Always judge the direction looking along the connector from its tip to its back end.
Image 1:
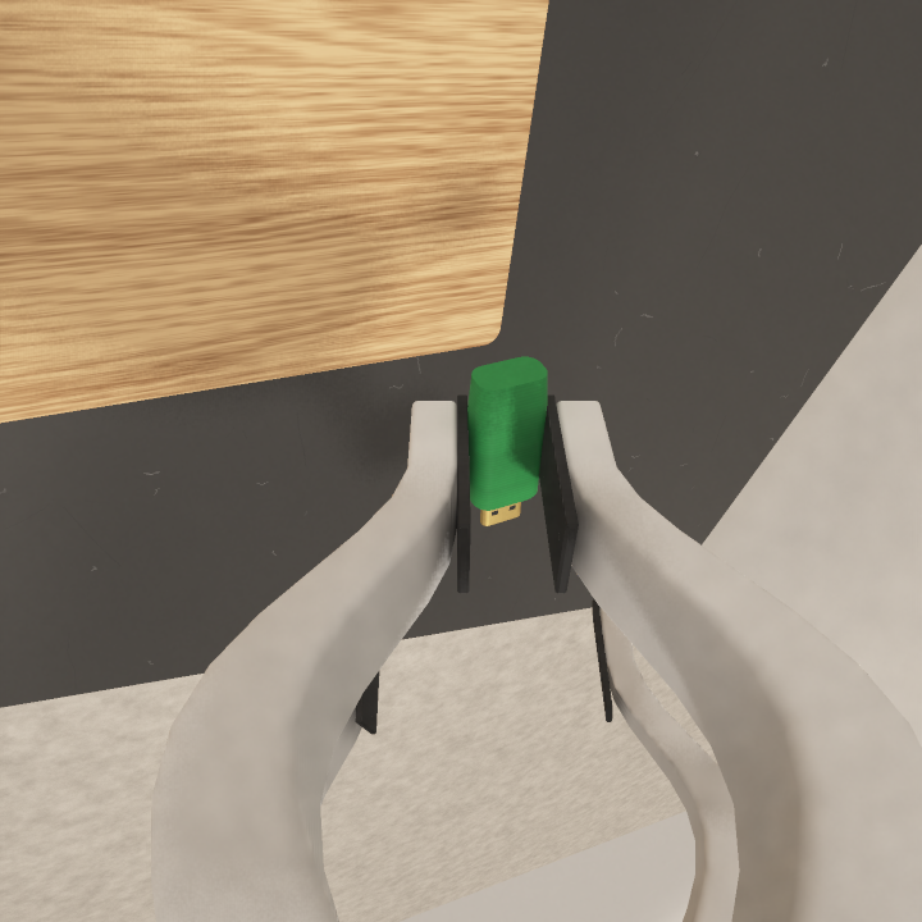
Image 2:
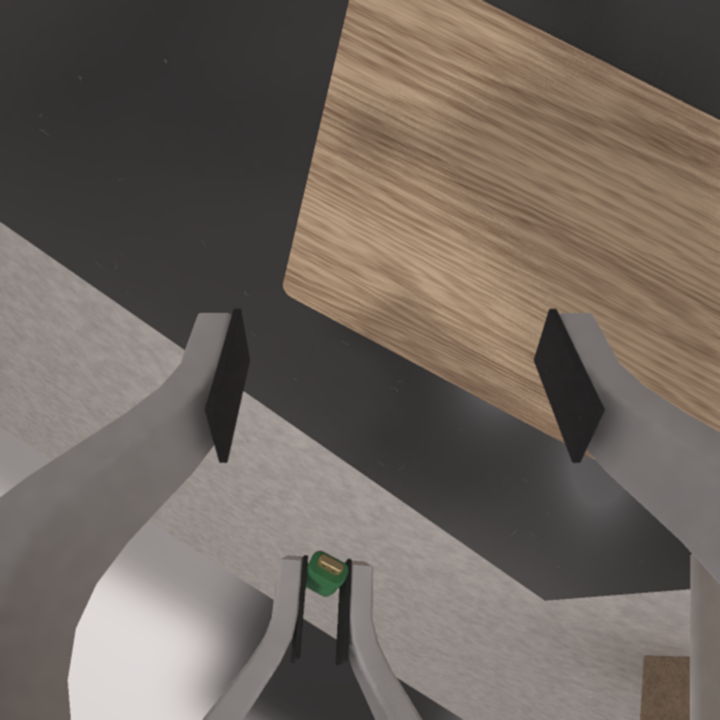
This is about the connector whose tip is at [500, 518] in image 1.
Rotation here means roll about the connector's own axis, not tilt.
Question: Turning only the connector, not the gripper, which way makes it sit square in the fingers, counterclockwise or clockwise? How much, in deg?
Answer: 22° counterclockwise

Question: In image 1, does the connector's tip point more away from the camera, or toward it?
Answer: away
